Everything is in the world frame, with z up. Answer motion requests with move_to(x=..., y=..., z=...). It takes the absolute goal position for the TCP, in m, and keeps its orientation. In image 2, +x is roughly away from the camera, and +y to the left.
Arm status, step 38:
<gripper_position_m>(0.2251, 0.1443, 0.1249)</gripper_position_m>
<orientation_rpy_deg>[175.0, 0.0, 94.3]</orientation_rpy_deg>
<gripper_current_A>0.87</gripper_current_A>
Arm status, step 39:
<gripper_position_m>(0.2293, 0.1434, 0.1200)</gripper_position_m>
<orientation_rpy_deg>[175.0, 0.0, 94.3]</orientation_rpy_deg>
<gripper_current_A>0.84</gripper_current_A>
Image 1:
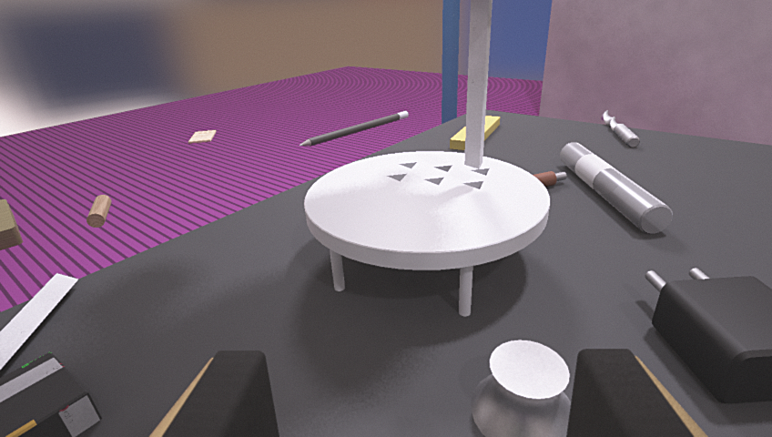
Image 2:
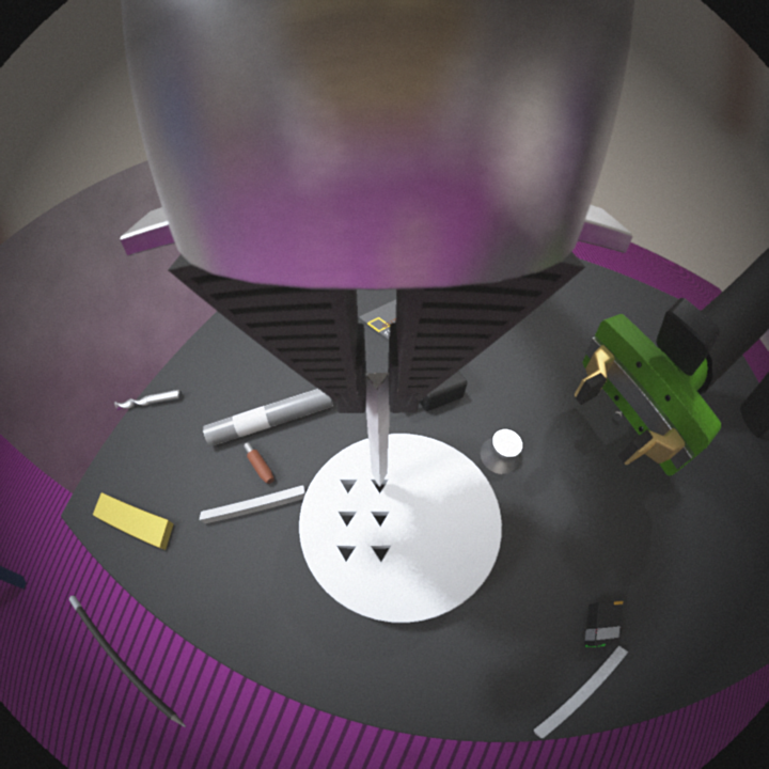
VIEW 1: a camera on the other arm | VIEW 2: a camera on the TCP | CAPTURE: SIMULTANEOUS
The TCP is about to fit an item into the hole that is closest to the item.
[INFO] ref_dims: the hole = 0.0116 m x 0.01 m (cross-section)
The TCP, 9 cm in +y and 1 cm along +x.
move_to(x=0.2393, y=0.2334, z=0.1200)
